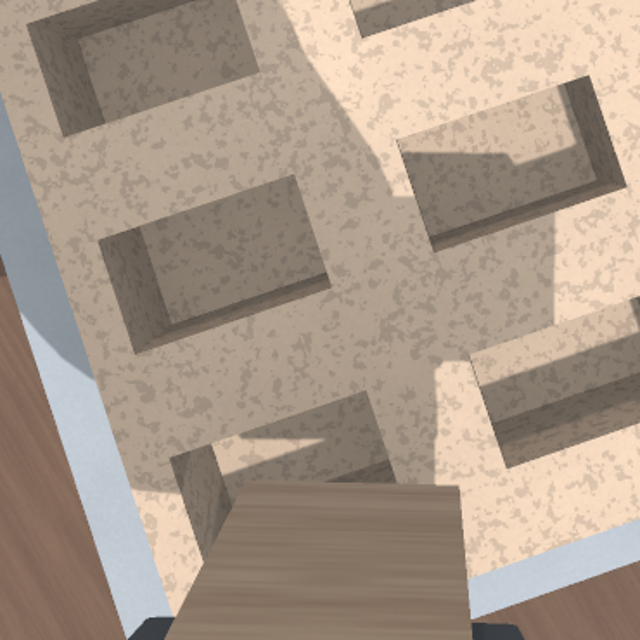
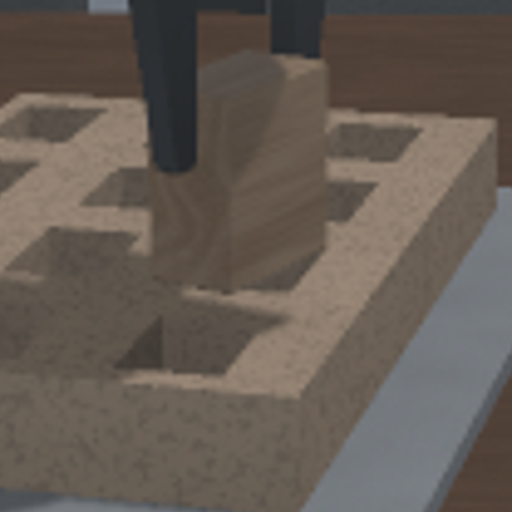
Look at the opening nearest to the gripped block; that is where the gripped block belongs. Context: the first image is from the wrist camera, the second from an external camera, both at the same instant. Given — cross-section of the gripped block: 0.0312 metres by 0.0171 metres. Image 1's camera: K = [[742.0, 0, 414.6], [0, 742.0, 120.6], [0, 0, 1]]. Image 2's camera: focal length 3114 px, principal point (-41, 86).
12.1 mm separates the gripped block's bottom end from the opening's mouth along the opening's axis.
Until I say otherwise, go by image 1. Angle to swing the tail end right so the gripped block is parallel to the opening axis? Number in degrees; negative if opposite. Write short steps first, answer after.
Leading end at (351, 539)
20 mm back along its center line: (334, 631)
If it were straight, that would be at (340, 629)
The difference has a component of 5.3 px left
At about 8.32 px/mm, that's 5.3 / 8.32 = 0.6 mm
Its tail end leans asin(0.6 / 20) = 2° that way, so its leading end points right
Final answer: 2
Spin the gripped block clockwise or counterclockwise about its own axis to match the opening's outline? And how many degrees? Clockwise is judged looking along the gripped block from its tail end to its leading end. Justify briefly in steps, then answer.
Across its leading end, its midline runs from (250, 536) to (454, 541)
Matched to the opening, that would run from (255, 571) to (449, 507)
So it's rolled about 19° clockwise
Final answer: Counterclockwise, 19 deg
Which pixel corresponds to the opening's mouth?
(287, 481)
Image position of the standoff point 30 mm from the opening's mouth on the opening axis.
(249, 595)
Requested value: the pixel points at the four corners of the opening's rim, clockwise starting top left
(168, 457), (366, 390), (404, 504), (207, 573)
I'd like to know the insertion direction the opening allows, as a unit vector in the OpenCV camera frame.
[-0.02, 0.02, 1.00]
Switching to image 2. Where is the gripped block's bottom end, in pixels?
(240, 265)
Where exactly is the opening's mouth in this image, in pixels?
(191, 343)
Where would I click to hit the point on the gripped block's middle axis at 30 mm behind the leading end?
(238, 103)
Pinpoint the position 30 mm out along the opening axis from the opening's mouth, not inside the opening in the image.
(190, 179)
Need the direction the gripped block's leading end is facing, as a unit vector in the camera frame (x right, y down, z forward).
[0.03, 0.97, 0.25]
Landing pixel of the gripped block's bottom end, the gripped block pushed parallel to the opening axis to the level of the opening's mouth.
(240, 330)
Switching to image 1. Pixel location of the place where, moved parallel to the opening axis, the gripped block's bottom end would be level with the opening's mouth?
(357, 498)
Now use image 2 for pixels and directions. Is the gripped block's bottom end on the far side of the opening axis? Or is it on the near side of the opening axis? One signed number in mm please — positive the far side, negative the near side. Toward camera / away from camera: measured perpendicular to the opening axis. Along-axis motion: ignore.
8.0
